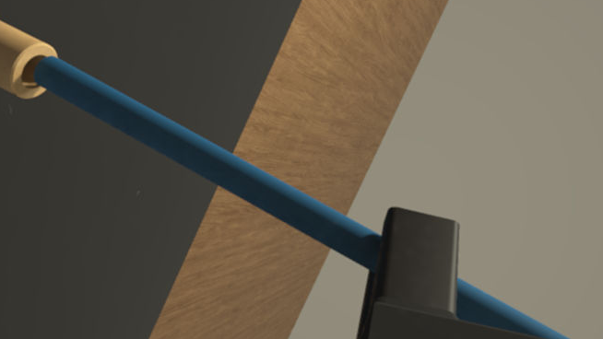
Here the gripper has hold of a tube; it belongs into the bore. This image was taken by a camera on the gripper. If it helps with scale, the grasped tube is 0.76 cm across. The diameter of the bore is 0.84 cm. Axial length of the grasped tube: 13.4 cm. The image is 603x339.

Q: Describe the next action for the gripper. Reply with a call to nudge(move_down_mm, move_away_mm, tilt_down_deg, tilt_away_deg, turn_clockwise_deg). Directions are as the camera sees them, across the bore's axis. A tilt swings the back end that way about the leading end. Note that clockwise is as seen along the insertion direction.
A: nudge(1.3, -1.0, -2, 2, 0)

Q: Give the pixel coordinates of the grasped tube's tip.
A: (47, 71)

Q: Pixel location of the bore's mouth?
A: (36, 71)

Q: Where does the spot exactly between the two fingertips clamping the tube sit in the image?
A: (412, 245)

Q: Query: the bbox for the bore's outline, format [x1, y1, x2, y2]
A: [21, 54, 50, 88]

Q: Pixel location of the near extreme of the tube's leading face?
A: (36, 65)

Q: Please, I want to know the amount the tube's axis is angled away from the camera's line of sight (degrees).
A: 51.6 degrees

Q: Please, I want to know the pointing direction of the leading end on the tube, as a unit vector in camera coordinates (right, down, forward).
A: [-0.87, -0.47, 0.14]

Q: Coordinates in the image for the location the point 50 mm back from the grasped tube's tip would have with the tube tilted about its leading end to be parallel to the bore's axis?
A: (235, 165)

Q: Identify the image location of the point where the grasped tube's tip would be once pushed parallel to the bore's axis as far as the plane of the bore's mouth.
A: (41, 68)

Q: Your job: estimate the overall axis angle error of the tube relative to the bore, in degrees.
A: 2.7 degrees
